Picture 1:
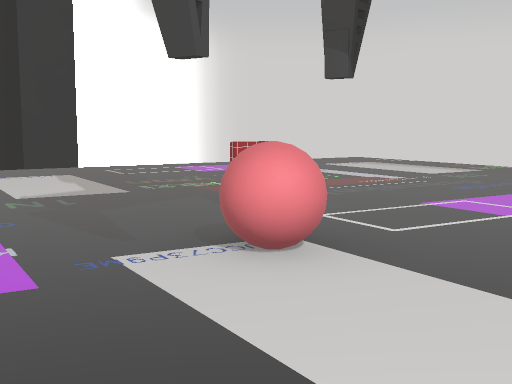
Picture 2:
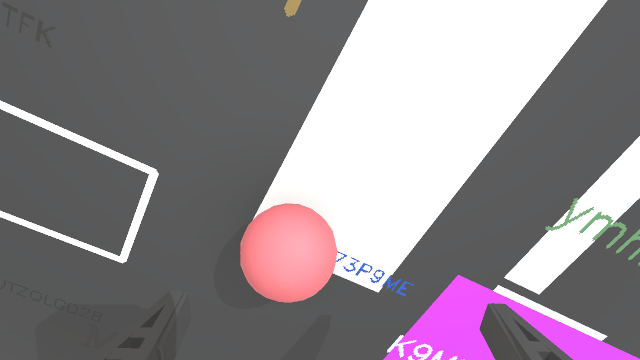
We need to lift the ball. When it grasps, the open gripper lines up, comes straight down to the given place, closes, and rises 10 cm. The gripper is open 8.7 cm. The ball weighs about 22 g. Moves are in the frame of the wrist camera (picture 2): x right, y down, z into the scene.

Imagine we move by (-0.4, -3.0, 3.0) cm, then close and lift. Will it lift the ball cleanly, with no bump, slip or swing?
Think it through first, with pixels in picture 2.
Open fingertips: (209, 196) and (435, 206)
Their height above the table: 2.6 cm
Way in: clear.
Between the pads: nothing. They close 0.3 cm to the side of it.
Answer: No.

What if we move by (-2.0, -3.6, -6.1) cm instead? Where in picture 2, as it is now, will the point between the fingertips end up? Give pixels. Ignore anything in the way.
(199, 203)

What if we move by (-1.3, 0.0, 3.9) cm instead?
(301, 274)
